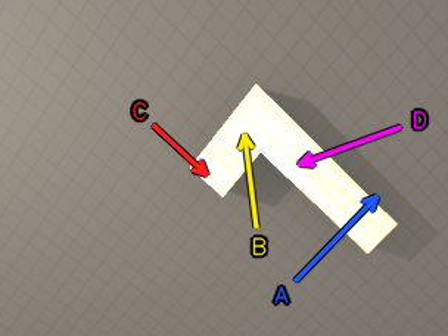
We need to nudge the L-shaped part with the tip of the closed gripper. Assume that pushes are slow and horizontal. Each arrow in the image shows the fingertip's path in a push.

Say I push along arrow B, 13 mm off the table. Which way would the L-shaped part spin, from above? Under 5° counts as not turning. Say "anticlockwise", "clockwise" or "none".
clockwise
